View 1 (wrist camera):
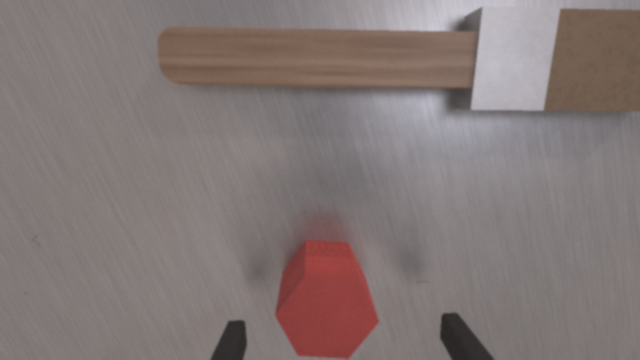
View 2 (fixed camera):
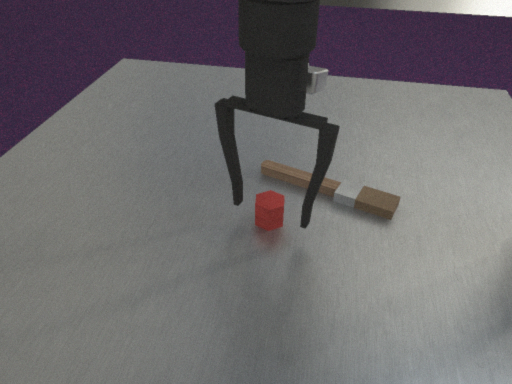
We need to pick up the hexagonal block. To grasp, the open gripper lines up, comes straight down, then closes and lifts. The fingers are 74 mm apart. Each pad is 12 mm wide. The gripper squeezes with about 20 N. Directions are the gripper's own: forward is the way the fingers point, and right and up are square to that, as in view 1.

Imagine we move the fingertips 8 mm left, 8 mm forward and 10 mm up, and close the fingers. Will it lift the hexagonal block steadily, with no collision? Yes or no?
Yes

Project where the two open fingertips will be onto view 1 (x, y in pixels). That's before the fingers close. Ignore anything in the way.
[228, 298] and [415, 292]

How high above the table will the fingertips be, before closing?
13 mm

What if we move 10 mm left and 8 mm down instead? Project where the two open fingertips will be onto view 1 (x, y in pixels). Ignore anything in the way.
[222, 353] and [414, 346]
